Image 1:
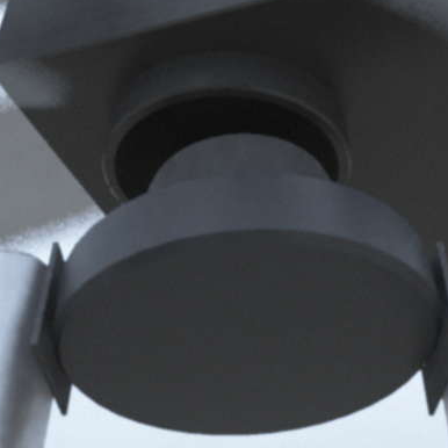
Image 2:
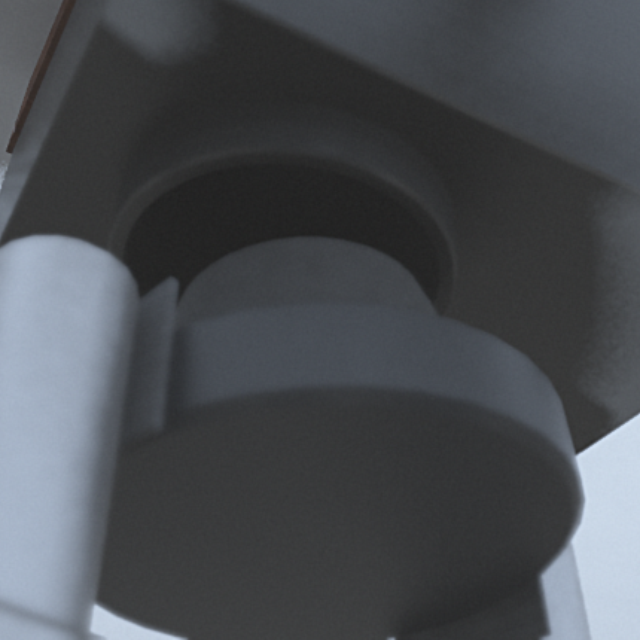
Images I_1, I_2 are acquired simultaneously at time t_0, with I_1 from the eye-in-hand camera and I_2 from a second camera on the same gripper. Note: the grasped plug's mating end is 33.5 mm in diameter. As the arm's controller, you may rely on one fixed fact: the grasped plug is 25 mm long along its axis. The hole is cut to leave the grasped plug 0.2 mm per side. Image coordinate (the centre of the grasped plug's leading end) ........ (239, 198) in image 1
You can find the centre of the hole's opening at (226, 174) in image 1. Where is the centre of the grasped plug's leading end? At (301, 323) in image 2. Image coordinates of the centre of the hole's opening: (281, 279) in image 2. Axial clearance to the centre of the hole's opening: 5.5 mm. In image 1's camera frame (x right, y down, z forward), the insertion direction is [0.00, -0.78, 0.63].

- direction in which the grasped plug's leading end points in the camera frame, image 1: [-0.06, -0.72, 0.69]
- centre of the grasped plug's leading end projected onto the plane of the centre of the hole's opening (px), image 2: (303, 283)
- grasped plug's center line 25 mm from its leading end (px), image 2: (316, 545)
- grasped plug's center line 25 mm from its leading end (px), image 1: (249, 354)

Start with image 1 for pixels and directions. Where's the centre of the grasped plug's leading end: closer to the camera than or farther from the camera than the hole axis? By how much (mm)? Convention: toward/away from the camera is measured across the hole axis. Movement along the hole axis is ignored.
closer, 1.4 mm
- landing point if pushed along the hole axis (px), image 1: (240, 169)
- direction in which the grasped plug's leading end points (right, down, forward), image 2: [-0.05, -0.75, 0.66]

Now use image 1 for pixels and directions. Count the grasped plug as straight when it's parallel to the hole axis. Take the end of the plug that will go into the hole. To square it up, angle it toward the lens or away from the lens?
Toward the lens
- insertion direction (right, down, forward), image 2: [0.04, -0.76, 0.64]
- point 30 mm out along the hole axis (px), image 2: (261, 539)
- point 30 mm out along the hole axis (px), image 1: (222, 362)

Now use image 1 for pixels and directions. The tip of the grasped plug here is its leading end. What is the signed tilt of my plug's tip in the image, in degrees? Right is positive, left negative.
-3°

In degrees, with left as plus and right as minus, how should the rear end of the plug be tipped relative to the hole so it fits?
+3°
